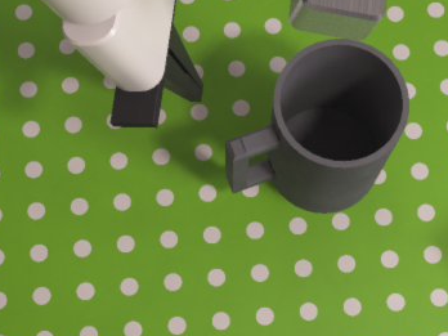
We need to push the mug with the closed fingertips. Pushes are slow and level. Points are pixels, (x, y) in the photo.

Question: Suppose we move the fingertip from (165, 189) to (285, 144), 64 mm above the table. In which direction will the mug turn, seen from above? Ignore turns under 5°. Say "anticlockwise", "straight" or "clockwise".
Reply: straight
